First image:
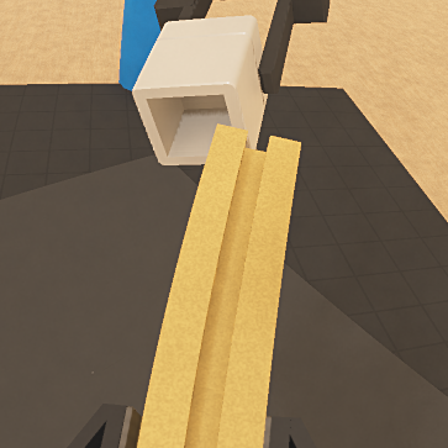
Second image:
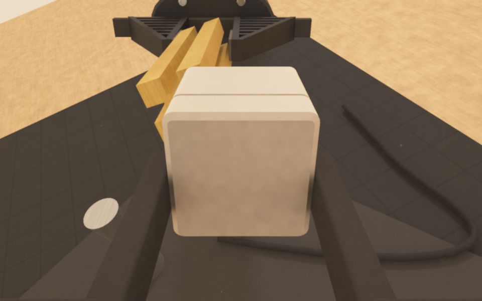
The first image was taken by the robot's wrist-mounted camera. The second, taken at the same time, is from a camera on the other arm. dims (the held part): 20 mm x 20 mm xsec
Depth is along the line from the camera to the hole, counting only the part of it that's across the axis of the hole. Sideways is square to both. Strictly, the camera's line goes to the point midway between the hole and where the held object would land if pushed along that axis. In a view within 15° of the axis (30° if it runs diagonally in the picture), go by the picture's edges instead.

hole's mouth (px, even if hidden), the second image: (241, 118)
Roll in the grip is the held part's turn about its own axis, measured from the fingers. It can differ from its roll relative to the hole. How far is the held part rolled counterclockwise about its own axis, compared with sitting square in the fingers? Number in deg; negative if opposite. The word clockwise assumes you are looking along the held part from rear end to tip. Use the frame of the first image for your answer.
-19
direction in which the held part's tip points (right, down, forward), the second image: [-0.01, 0.48, -0.88]
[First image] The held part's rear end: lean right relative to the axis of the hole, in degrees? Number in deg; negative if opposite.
-1
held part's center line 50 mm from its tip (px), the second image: (199, 61)
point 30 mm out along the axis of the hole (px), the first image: (166, 217)
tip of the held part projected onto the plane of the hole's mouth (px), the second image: (174, 122)
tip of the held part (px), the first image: (253, 162)
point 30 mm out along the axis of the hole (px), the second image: (241, 84)
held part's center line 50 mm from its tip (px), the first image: (216, 349)
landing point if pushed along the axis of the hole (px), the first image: (260, 128)
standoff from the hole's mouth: 12.2 mm
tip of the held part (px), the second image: (181, 105)
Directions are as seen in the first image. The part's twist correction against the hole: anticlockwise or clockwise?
The twist correction is anticlockwise.
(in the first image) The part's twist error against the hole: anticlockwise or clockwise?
The twist error is clockwise.
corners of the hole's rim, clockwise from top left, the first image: (146, 98), (223, 94), (239, 155), (167, 157)
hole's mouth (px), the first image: (193, 127)
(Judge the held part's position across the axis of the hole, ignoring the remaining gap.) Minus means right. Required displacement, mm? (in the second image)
-17.2 mm
